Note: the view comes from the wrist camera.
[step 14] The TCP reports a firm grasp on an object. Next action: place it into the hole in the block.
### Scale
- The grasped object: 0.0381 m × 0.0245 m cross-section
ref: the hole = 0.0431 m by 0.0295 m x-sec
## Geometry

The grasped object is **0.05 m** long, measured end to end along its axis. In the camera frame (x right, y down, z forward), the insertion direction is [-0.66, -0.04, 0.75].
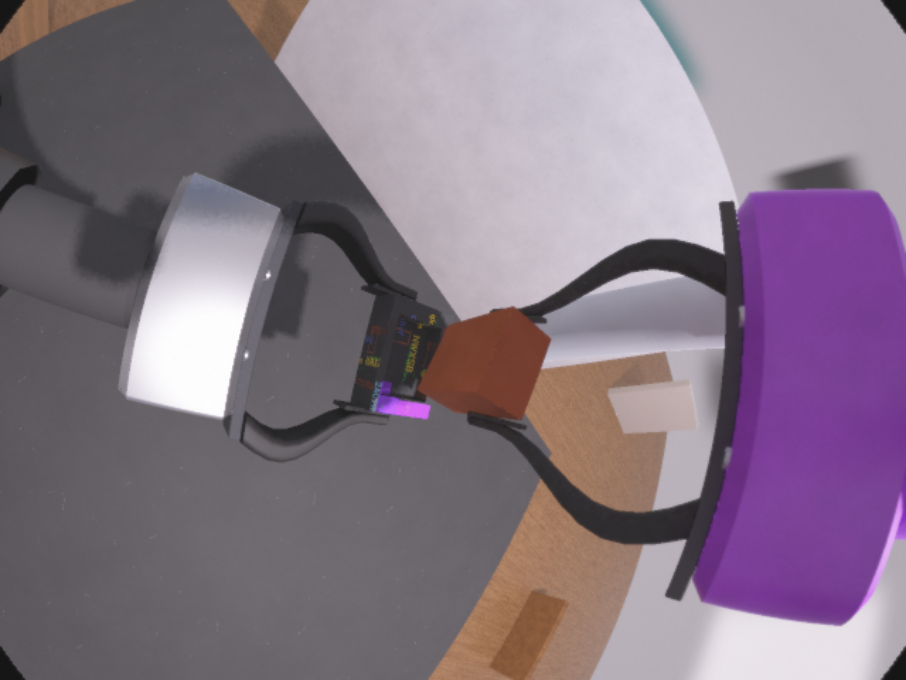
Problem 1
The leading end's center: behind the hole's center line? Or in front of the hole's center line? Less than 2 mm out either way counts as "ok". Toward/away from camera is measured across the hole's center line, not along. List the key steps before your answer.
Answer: Leading end at (452, 368), hole at (412, 360)
Gap along the axis ≈ 20.2 mm
Pushed straight in, it lands at (428, 364)
Its miss has a component of 15.8 px away from the viewer
Scale that way ≈ 1.46 px/mm
Offset = 15.8 / 1.46 = 10.8 mm
=> Behind
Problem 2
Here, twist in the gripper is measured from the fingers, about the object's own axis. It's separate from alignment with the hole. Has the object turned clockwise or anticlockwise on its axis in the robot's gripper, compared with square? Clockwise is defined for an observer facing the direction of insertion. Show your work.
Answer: Across its leading end, its midline runs from (436, 401) to (466, 337)
Square in the fingers, that would run from (446, 405) to (458, 332)
So it's rolled about 18° clockwise
=> Clockwise
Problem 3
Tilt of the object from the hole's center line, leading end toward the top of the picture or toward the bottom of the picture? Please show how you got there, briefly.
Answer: Leading end at (452, 368)
50 mm back along its center line: (517, 363)
If it were straight, that would be at (532, 380)
The difference has a component of 15.0 px toward the top of the picture
At about 2.5 px/mm, that's 15.0 / 2.5 = 6.0 mm
Its back end leans asin(6.0 / 50) = 7° that way, so its leading end points toward the bottom of the picture
=> Down
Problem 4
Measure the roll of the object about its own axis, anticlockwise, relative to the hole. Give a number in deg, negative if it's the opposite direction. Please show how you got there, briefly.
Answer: Across its leading end, its midline runs from (436, 401) to (466, 337)
Matched to the hole, that would run from (446, 405) to (457, 332)
So it's rolled about 18° clockwise
=> -18
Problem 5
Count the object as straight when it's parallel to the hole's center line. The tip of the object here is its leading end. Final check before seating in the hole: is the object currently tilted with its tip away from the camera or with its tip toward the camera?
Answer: It is tilted with its tip 12° away from the camera.
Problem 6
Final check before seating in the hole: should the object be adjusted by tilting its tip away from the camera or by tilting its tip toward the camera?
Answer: It should be adjusted by tilting its tip 12° toward the camera.
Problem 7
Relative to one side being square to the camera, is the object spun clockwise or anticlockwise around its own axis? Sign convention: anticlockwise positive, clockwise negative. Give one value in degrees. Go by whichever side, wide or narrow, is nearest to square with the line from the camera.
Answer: -34
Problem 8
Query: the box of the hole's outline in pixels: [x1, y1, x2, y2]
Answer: [380, 313, 441, 402]
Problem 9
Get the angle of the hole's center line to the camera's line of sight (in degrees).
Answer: 35
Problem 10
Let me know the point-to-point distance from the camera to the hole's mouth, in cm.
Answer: 18.3 cm
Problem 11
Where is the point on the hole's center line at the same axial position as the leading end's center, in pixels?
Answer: (436, 363)
